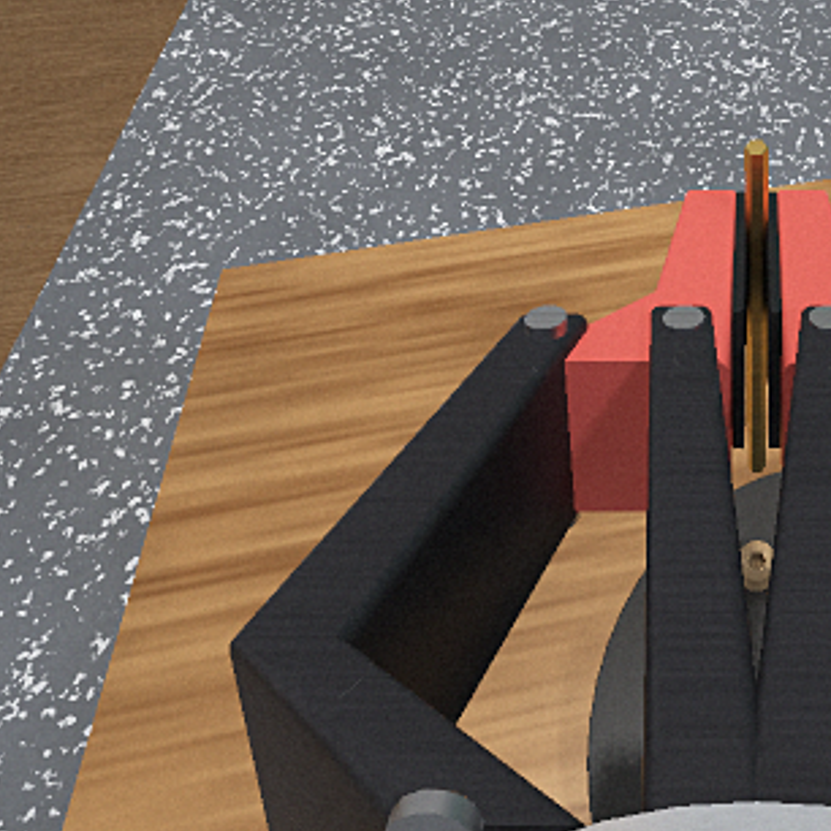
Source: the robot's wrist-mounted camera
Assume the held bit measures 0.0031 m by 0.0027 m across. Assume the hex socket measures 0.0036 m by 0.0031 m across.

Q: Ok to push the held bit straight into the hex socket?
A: Yes. It's lined up and straight, so slide it straight in.
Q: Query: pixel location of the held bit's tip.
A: (756, 466)
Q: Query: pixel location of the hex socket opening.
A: (756, 560)
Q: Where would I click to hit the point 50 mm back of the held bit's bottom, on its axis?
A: (756, 281)
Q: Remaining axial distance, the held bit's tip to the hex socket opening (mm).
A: 34.5 mm
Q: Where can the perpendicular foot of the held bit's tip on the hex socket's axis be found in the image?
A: (756, 466)
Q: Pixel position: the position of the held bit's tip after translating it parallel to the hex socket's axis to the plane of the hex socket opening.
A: (756, 560)
